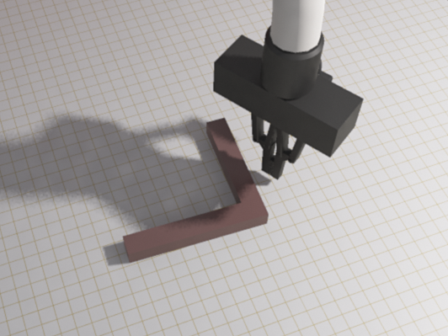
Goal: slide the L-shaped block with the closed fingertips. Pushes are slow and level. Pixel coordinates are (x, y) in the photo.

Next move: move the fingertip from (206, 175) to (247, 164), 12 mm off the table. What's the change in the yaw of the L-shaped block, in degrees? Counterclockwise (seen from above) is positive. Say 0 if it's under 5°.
-11
